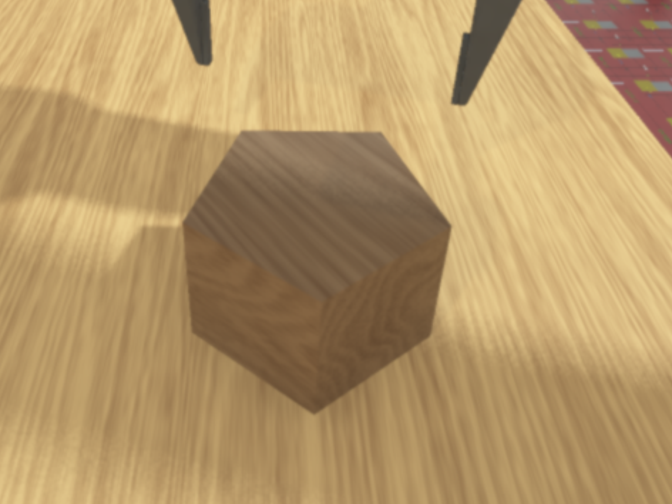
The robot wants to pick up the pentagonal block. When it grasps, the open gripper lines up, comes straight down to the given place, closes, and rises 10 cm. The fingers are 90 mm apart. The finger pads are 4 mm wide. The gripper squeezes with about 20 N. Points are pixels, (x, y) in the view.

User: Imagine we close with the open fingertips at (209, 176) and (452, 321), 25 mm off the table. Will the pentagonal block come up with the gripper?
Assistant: Yes.
